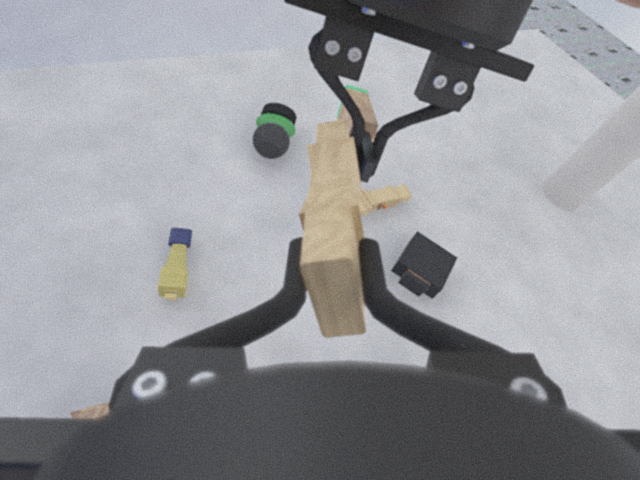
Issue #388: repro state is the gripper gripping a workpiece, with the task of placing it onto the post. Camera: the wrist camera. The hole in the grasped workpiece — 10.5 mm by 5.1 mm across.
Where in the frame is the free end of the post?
(366, 171)
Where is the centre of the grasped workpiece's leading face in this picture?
(335, 141)
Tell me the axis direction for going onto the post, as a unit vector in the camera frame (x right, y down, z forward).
[0.00, -0.59, 0.81]
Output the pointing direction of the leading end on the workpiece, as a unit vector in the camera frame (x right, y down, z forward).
[0.03, -0.65, 0.76]
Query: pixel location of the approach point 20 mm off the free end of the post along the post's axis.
(372, 198)
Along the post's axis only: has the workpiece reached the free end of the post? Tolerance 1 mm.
Yes
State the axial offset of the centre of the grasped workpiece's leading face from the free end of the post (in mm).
0.8 mm
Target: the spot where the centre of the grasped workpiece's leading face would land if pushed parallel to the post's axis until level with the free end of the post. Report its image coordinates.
(335, 140)
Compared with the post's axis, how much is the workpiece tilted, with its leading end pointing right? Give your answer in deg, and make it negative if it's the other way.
2.5
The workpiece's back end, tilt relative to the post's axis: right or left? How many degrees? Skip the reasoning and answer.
Left, 2.5 degrees
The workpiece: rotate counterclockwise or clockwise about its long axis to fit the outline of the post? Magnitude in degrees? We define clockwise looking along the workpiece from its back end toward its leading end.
Clockwise, 27.5 degrees
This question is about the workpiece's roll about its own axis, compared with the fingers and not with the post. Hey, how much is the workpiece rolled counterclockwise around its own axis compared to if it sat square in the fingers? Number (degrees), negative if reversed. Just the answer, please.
11.4
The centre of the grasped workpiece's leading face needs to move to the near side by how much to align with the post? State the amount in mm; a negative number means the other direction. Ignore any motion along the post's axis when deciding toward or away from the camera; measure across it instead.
-14.5
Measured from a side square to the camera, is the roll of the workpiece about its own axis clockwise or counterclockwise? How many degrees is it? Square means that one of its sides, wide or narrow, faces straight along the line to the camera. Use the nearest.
Counterclockwise, 9.8 degrees
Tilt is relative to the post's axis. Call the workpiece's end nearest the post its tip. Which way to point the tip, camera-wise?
Away from the camera.
